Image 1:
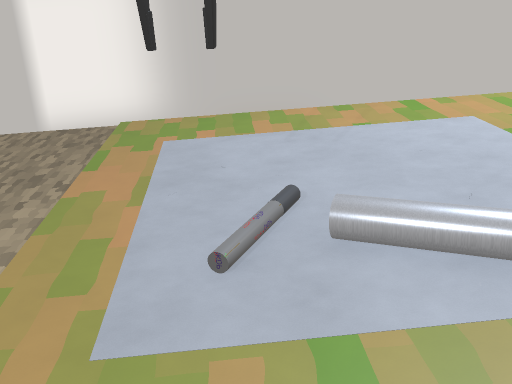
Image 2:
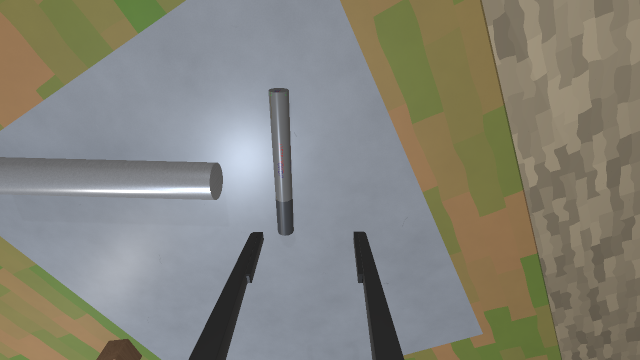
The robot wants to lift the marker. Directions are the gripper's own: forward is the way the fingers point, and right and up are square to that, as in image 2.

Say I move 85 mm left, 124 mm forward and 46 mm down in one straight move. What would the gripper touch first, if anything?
The solid steel rod
